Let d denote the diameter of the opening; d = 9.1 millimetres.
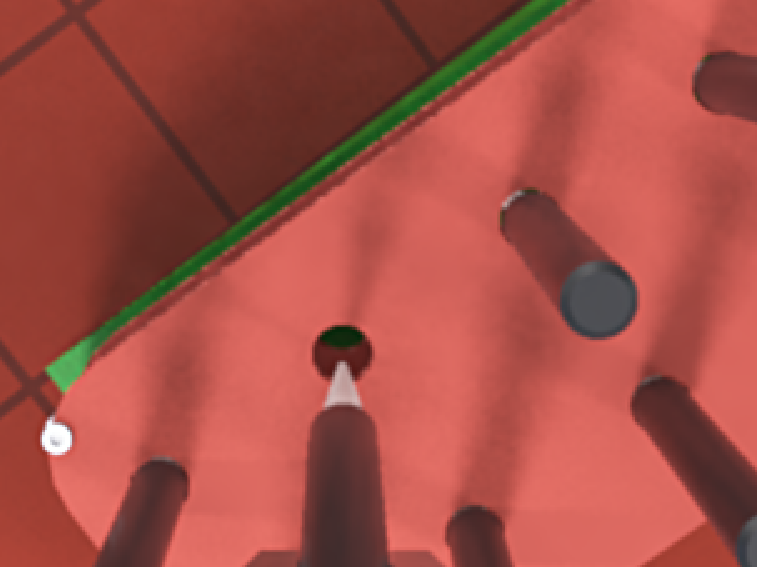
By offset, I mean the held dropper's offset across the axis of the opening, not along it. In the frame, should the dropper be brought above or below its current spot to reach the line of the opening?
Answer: Above
